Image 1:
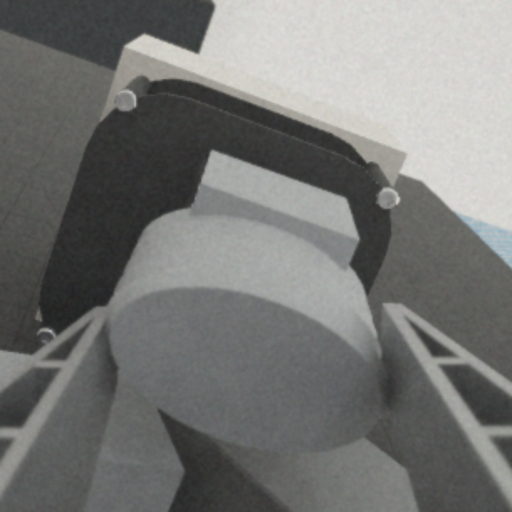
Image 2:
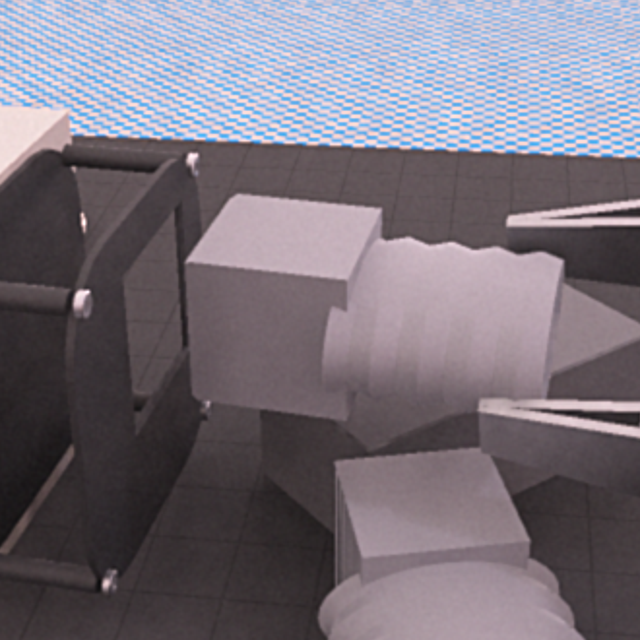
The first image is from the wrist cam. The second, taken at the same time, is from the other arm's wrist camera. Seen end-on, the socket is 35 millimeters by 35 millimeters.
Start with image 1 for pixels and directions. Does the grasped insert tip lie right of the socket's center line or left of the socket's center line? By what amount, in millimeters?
Right, 0.9 mm
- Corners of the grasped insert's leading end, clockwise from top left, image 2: [230, 198], [234, 321], [191, 393], [184, 262]
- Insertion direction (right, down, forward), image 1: [0.06, -0.30, 0.95]
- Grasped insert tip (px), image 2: [211, 294]
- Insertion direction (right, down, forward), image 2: [-0.97, -0.10, 0.23]
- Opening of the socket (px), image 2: [159, 315]
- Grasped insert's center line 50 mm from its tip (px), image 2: [454, 323]
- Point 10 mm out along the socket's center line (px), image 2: [205, 320]
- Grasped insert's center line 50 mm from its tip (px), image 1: [249, 322]
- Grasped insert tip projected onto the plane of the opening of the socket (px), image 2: [154, 288]
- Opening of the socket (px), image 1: [250, 251]

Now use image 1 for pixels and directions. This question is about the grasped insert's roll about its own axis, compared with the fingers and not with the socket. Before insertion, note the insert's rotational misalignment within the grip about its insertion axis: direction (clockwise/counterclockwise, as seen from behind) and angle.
Clockwise, 21°

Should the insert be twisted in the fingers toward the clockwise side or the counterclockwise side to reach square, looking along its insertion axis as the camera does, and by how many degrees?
the counterclockwise side, 21 degrees

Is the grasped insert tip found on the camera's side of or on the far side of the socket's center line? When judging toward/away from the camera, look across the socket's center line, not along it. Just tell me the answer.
Camera's side

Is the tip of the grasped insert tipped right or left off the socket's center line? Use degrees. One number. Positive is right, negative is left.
1
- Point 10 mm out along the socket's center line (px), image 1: [250, 265]
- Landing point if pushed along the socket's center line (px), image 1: [254, 221]
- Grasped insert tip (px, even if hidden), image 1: [254, 236]

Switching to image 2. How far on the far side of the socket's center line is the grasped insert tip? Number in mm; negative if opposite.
-5.3

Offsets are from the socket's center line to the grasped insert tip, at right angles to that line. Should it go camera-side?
No.
